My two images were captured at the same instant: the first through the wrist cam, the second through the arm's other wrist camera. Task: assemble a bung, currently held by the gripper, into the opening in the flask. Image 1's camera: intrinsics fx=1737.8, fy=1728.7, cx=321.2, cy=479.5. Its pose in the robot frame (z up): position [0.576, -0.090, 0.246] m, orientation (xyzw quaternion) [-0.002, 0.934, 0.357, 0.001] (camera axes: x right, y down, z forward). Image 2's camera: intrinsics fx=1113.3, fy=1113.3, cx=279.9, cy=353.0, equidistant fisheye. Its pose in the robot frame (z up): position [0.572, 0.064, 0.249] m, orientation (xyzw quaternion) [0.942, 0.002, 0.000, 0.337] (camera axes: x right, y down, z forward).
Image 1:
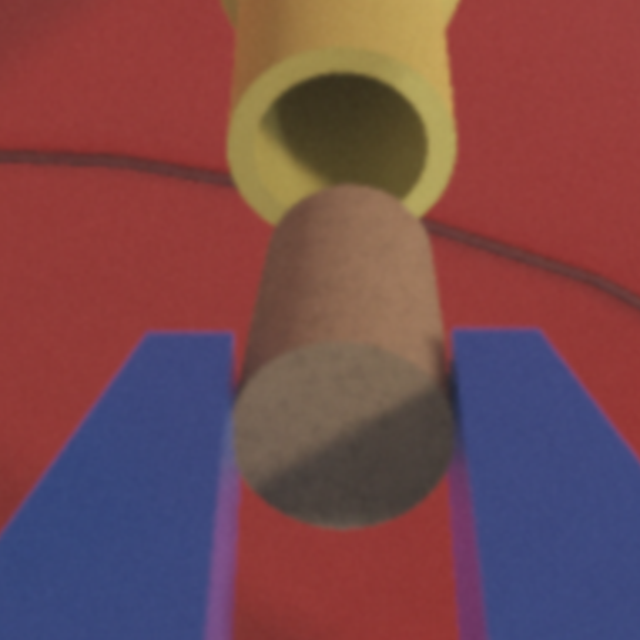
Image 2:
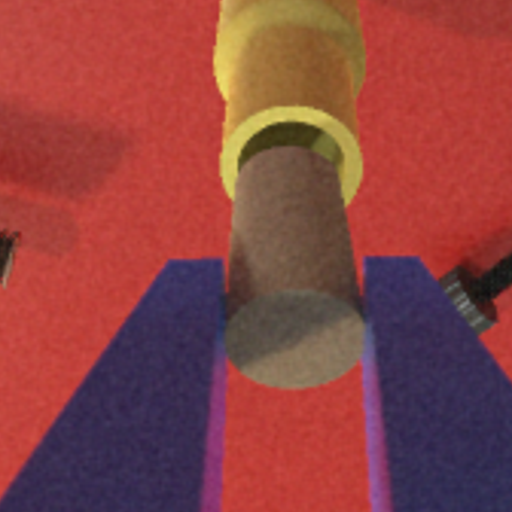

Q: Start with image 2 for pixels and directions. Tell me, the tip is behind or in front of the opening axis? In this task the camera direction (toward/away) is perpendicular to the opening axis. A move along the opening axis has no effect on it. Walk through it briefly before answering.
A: Image 2: tip at [287, 188], opening at [291, 169]
Image 1: tip at [348, 260], opening at [341, 149]
Let g be the gap along the axis, d the offset away from image 2's camera, and s the offset to the right in image 2
s ≈ -0.5 mm
In image 2 it looks 2.5 mm out along the axis: 0.5 g + 0.87 d = 2.5
In image 1 it looks 8.9 mm out along the axis: 0.52 g - 0.86 d = 8.9
Solving: g = 11.2 mm, d = -3.6 mm
Answer: In front
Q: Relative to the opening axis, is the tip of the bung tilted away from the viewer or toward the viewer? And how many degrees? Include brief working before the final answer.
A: If it were straight, the bung would be seen about 31° from end-on
It's seen about 38° from end-on
Its rear end leans 38 - 31 = 7° away from the viewer, so its tip points toward the viewer
Answer: Toward, 7 degrees
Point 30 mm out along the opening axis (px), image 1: [343, 366]
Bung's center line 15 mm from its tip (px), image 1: [345, 353]
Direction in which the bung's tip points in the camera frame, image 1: [0.03, -0.57, 0.82]
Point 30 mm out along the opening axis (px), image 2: [293, 299]
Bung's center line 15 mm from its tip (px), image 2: [291, 268]
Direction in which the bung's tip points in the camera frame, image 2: [-0.03, -0.73, 0.69]
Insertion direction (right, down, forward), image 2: [0.00, -0.63, 0.77]
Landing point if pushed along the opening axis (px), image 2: [287, 146]
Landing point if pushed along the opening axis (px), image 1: [347, 185]
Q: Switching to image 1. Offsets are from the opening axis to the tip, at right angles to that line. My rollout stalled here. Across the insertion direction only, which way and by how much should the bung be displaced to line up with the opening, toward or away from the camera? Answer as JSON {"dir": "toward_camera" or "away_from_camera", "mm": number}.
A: {"dir": "toward_camera", "mm": 3.6}
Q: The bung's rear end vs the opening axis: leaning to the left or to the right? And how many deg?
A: Left, 1 degree
